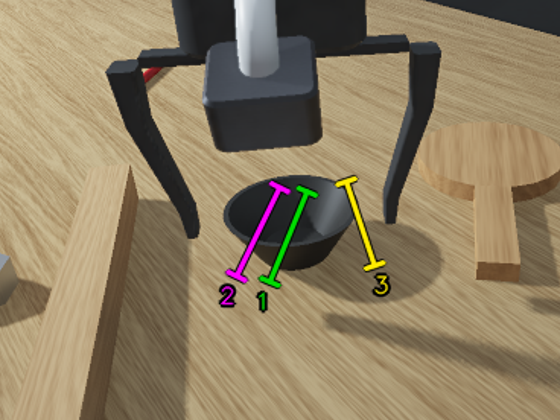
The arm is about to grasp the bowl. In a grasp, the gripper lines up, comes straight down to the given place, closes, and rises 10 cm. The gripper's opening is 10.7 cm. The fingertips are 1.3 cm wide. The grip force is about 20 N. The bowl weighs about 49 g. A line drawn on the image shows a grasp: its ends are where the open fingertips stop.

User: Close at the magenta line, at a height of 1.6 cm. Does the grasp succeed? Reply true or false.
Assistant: true
